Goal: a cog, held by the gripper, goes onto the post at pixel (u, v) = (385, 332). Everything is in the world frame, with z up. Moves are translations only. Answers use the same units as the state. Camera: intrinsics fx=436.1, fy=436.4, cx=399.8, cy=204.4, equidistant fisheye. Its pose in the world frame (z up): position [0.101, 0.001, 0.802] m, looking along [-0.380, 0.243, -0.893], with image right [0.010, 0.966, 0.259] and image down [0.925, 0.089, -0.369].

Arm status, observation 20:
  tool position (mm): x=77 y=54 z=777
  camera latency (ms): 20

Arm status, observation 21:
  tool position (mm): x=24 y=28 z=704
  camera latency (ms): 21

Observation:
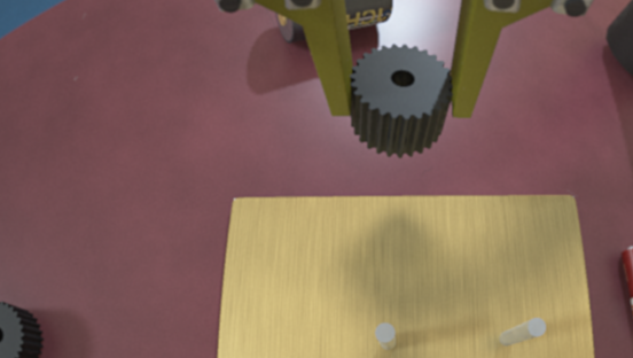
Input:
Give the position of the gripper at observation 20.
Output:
x=77 y=54 z=777
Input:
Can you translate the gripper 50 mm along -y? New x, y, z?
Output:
x=24 y=-22 z=704
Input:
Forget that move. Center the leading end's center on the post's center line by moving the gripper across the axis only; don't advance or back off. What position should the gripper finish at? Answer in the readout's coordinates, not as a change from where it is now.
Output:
x=87 y=24 z=703
